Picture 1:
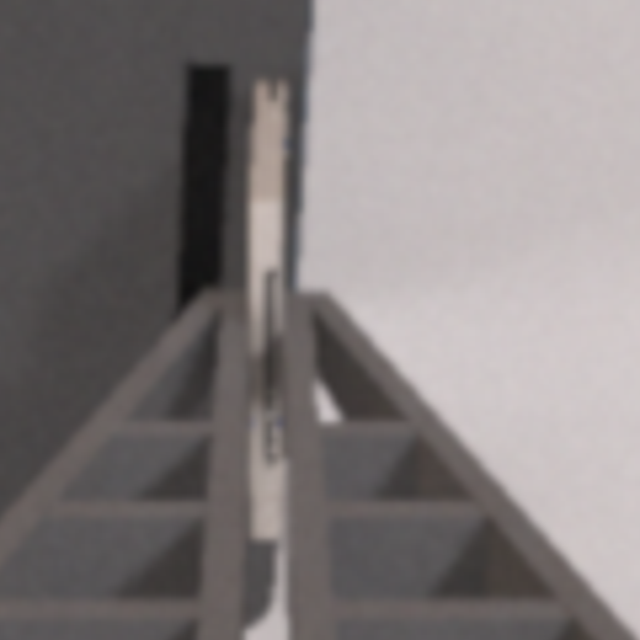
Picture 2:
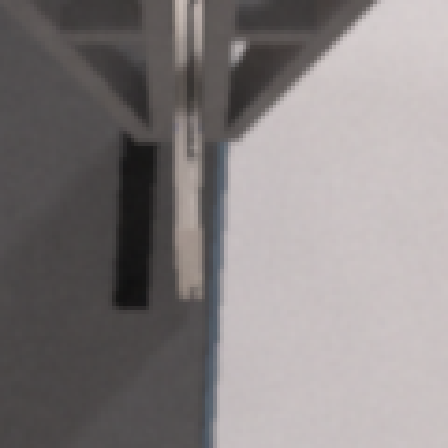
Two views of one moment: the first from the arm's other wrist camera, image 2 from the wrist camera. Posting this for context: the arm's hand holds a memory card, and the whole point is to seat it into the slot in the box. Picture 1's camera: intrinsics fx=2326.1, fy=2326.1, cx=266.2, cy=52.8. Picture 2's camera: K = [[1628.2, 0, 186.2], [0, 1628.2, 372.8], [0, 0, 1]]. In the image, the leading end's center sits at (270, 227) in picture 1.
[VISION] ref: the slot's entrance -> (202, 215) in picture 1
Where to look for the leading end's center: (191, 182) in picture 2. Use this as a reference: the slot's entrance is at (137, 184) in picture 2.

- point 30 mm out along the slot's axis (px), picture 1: (189, 366)
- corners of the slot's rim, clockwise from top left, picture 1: (185, 62), (233, 64), (218, 363), (172, 361)
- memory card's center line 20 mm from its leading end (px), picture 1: (267, 312)
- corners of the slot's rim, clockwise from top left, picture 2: (125, 61), (162, 63), (149, 310), (111, 308)
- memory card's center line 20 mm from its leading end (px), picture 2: (189, 126)
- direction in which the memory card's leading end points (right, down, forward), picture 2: [0.01, 0.13, 0.99]
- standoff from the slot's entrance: 2.2 mm
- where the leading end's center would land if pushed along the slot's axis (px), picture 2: (191, 186)
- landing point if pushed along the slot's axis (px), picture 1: (270, 218)
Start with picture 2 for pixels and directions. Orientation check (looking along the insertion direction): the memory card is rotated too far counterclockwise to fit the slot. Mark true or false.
True
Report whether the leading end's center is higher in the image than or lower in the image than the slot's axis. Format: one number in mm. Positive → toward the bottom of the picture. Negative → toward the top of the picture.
0.2
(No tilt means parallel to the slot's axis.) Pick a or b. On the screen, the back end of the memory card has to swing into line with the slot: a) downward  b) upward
a
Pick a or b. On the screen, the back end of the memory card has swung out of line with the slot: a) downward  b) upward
b
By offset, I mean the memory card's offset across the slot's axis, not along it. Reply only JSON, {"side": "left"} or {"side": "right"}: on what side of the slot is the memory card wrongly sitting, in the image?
{"side": "right"}
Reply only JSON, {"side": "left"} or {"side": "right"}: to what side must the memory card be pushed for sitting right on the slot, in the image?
{"side": "left"}
